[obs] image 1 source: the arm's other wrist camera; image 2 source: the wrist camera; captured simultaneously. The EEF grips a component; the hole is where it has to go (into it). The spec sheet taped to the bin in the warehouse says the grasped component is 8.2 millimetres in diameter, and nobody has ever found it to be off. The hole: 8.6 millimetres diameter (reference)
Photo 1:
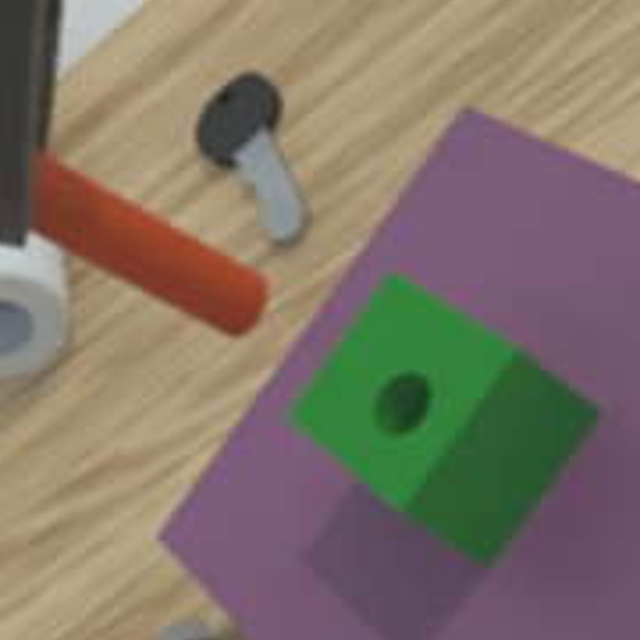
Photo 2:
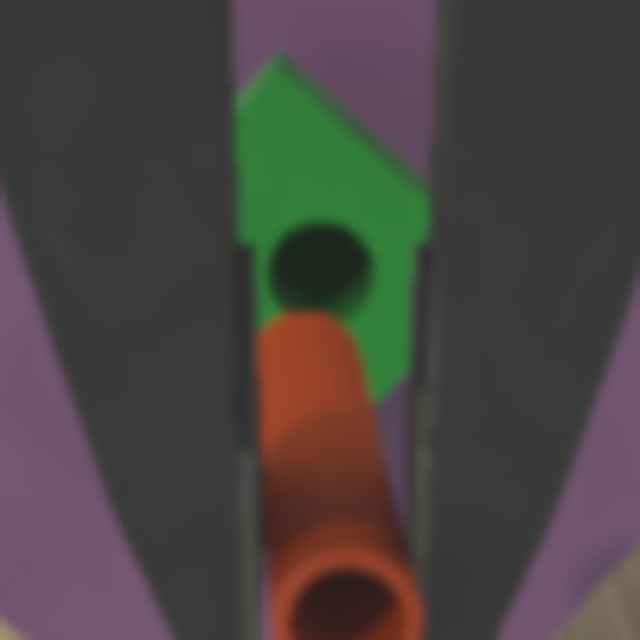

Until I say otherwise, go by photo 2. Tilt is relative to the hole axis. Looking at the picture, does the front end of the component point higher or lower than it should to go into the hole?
higher

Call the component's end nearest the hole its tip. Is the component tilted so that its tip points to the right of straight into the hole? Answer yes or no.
no

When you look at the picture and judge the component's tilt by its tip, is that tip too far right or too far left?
The tip is too far left.

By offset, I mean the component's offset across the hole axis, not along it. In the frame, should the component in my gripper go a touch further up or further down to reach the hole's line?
up

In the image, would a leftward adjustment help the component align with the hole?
No

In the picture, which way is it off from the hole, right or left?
left

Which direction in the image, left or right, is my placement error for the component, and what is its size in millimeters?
Left, 1 mm
